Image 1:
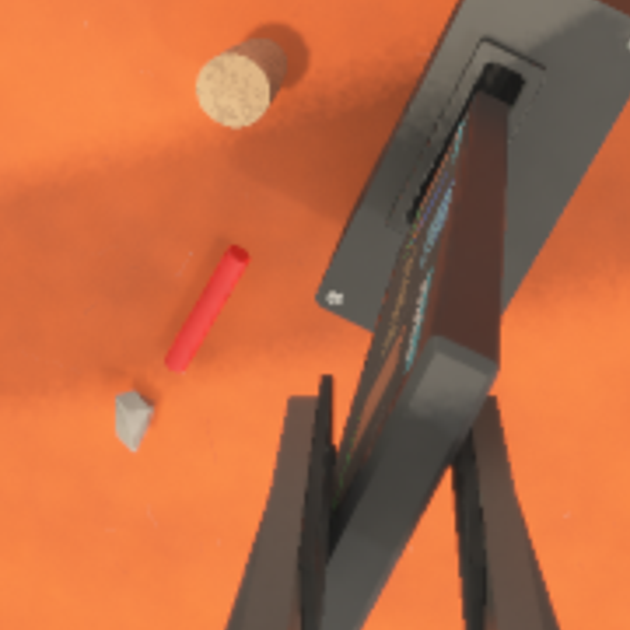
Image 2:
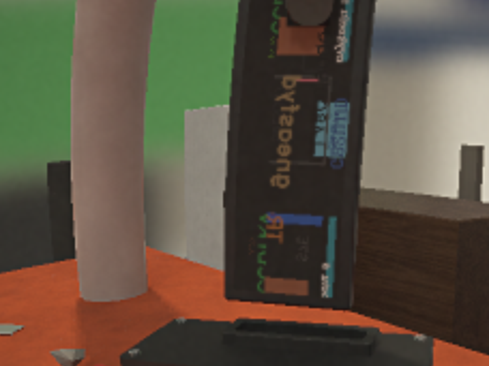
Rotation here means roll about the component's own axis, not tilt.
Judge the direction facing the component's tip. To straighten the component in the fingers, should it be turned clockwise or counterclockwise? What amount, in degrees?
Clockwise, 24 degrees

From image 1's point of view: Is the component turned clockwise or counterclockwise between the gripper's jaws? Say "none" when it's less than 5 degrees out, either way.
Clockwise
